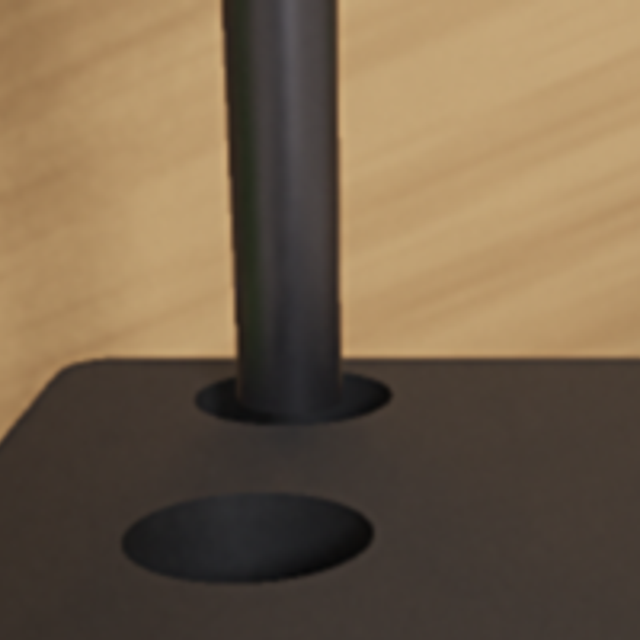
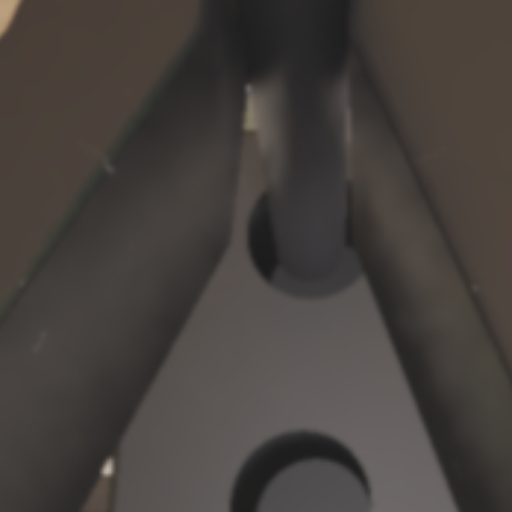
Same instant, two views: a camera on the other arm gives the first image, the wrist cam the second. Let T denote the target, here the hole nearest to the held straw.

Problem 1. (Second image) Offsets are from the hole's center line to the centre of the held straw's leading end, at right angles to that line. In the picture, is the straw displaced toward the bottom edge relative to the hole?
Yes
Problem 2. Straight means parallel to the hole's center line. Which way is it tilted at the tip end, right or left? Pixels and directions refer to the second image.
left
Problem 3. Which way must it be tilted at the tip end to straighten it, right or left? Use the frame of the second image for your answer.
right
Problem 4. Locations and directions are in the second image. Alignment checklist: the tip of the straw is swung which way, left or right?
left
